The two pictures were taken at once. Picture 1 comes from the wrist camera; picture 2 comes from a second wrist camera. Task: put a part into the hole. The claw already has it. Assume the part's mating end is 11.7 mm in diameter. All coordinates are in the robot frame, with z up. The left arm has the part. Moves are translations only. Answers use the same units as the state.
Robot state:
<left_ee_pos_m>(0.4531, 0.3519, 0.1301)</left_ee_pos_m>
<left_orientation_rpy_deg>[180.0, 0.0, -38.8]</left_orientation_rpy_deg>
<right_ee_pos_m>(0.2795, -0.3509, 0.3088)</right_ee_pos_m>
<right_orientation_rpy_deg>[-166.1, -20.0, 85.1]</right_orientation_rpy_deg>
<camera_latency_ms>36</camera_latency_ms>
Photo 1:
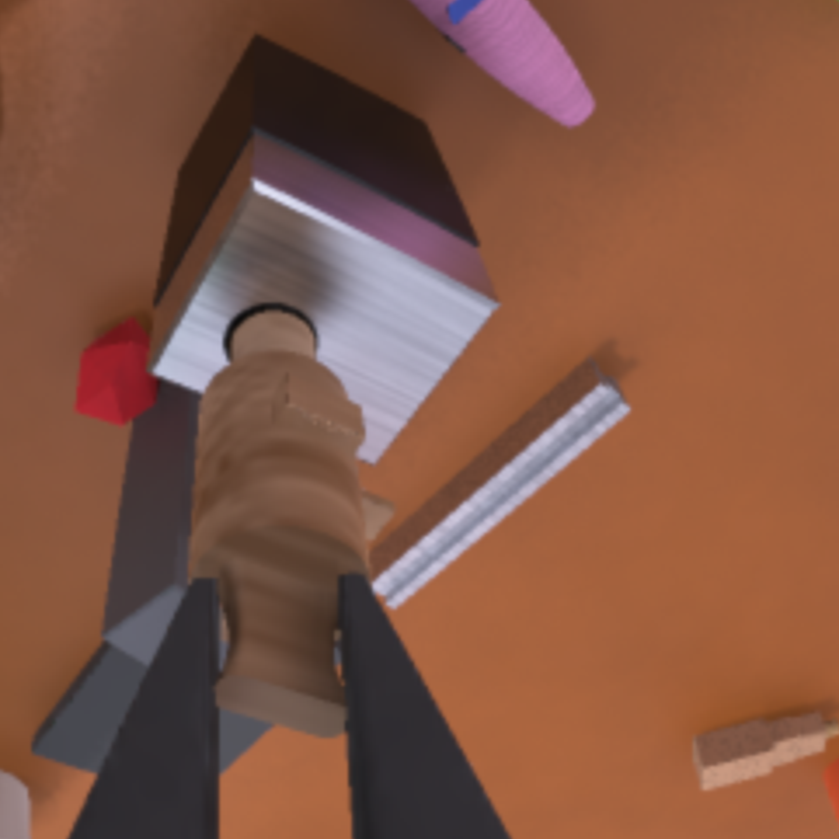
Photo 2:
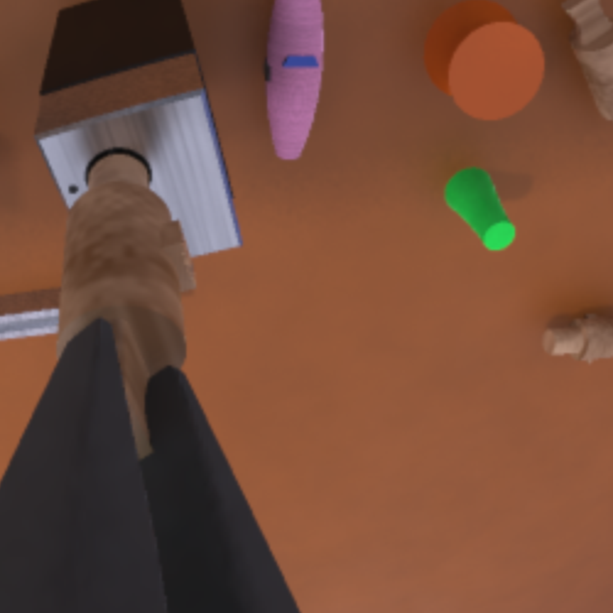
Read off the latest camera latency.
36 ms

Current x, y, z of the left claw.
(0.4531, 0.3519, 0.1301)
